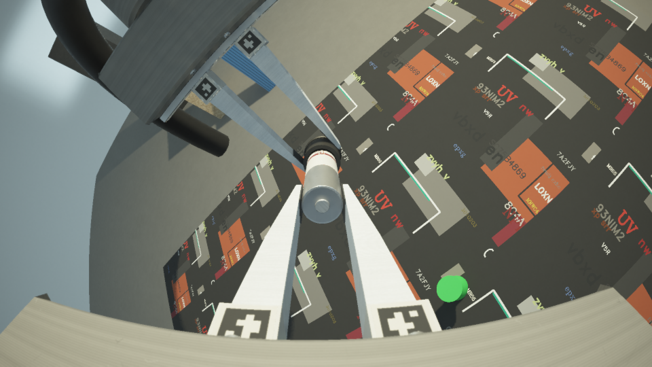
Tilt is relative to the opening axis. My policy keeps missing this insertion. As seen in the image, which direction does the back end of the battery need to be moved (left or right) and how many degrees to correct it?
Left, 2 degrees
